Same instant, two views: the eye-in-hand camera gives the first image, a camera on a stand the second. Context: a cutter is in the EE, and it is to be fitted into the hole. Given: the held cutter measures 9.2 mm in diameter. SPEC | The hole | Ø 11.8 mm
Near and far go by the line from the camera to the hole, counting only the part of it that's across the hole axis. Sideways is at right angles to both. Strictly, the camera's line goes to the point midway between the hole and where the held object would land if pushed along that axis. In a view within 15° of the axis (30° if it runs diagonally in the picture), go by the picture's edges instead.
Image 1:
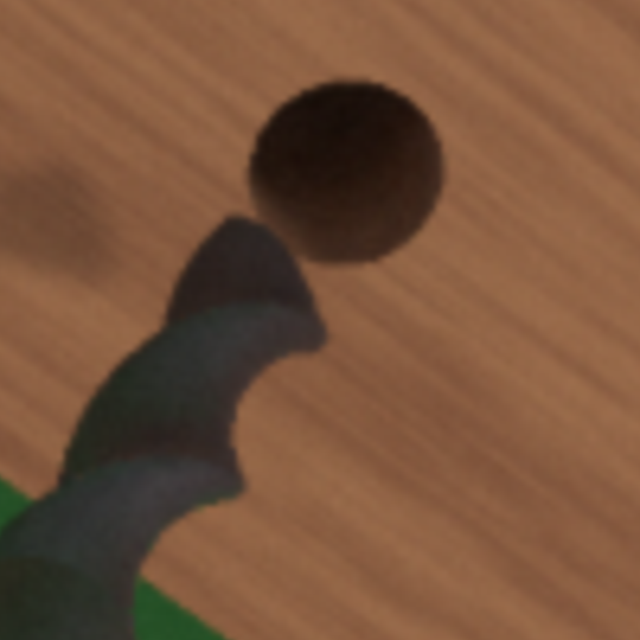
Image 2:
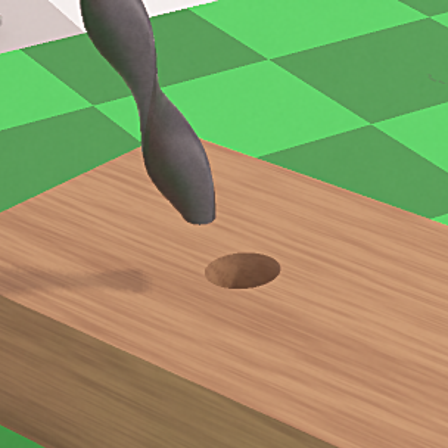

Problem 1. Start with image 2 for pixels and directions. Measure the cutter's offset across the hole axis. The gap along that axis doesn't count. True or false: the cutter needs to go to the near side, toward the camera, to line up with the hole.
False
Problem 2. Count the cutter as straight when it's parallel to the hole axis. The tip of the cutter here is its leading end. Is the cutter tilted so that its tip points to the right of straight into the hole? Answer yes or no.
yes
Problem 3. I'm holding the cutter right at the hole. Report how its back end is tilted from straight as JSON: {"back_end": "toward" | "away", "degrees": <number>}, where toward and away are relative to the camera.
{"back_end": "away", "degrees": 4}
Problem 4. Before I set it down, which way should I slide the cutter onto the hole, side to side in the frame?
Right
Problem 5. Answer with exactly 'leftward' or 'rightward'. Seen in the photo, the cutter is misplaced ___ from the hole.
leftward
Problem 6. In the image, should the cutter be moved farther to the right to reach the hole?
Yes
